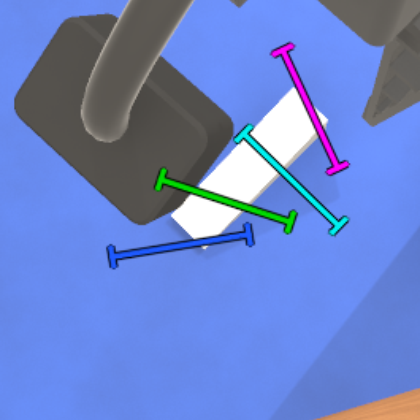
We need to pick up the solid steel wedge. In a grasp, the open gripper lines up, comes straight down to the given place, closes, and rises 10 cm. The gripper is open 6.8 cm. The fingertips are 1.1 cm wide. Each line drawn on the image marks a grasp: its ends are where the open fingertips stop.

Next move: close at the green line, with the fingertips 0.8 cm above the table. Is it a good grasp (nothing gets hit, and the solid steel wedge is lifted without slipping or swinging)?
No
